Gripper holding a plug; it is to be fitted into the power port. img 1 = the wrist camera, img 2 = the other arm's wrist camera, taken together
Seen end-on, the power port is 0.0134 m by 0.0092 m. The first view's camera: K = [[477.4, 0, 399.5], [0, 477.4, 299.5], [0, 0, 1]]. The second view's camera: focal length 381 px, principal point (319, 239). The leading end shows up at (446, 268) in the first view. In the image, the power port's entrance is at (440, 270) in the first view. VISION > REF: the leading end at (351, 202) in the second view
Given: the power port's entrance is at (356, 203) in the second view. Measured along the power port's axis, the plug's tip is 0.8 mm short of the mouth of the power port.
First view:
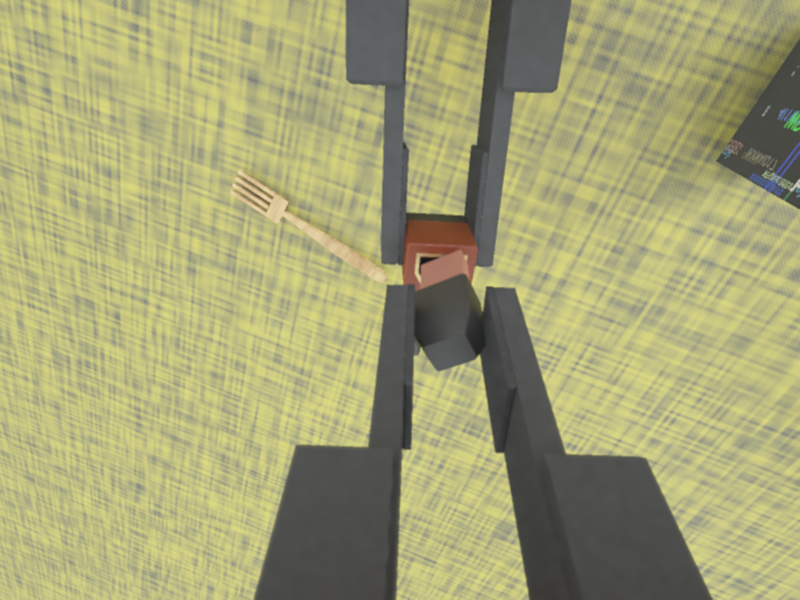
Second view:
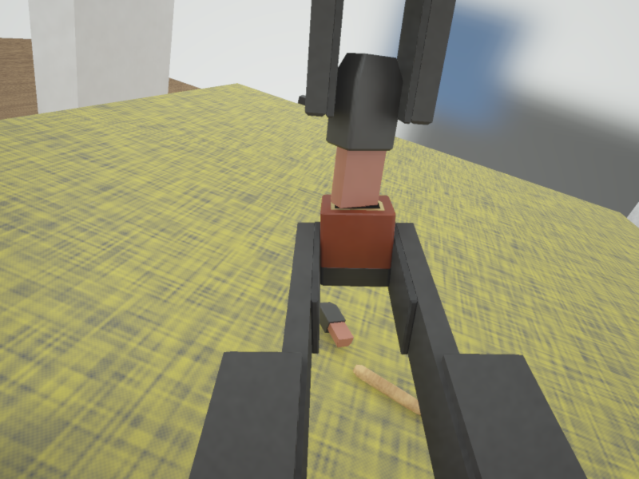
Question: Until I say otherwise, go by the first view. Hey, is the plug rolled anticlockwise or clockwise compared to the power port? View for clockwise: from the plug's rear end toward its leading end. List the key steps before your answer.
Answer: Across its leading end, its midline runs from (427, 276) to (466, 260)
Matched to the power port, that would run from (425, 266) to (467, 270)
So it's rolled about 31° anticlockwise
Answer: anticlockwise
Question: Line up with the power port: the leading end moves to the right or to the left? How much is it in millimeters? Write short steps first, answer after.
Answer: Leading end at (446, 268), power port at (440, 270)
Gap along the axis ≈ 0.8 mm
Pushed straight in, it lands at (446, 267)
Its miss has a component of 6.7 px to the right
Scale that way ≈ 3.27 px/mm
Offset = 6.7 / 3.27 = 2.0 mm
Answer: 2.0 mm left
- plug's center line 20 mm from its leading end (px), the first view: (448, 306)
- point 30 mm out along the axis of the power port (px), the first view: (452, 328)
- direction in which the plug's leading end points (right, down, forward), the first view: [0.06, -0.56, 0.83]
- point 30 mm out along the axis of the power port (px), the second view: (361, 97)
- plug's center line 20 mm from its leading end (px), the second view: (360, 133)
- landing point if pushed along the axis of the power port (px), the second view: (351, 204)
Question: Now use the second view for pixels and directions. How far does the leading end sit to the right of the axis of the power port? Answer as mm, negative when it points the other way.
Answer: -1.7
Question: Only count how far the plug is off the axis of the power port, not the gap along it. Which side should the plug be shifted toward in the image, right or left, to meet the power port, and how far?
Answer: Right, 1.7 mm
